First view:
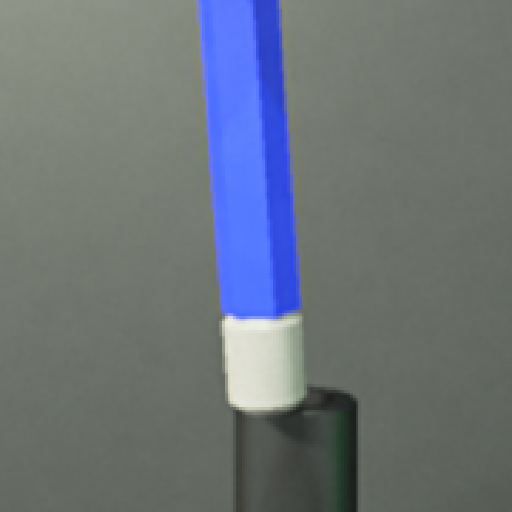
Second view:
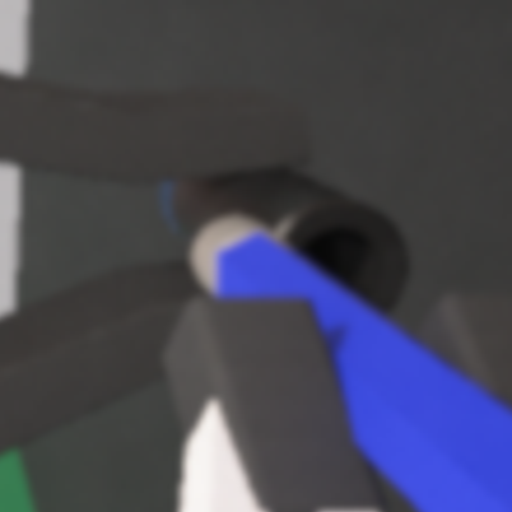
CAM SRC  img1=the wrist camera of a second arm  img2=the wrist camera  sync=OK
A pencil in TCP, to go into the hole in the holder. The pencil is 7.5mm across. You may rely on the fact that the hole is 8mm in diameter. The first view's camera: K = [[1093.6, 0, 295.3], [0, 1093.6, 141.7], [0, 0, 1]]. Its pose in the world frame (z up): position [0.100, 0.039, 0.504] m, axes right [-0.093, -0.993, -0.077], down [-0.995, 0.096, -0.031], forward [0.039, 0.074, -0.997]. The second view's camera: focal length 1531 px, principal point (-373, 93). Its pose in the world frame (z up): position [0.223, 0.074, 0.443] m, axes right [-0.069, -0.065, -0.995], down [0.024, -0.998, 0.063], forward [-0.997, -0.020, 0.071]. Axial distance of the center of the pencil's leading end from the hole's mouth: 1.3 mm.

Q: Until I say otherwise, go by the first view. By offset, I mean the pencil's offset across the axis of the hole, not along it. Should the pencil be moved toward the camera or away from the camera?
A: away from the camera
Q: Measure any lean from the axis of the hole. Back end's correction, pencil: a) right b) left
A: a
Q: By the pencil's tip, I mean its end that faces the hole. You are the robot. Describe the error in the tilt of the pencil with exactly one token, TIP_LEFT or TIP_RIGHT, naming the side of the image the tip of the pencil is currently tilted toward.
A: TIP_RIGHT
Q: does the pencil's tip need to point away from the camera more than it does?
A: no
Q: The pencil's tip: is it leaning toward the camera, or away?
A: away
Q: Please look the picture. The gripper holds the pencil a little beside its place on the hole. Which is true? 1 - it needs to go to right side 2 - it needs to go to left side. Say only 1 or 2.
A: 1
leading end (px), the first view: (268, 405)
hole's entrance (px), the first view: (296, 397)
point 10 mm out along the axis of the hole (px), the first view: (296, 302)
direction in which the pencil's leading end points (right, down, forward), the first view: [0.07, 0.99, 0.09]
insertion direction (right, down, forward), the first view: [0.00, 1.00, -0.02]
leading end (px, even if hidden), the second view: (234, 256)
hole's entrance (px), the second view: (338, 268)
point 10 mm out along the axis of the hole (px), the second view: (382, 296)
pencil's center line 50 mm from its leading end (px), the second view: (400, 398)
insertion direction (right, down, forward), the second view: [0.08, -0.12, 0.99]
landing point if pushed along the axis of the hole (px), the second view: (230, 253)
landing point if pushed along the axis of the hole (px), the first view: (268, 418)
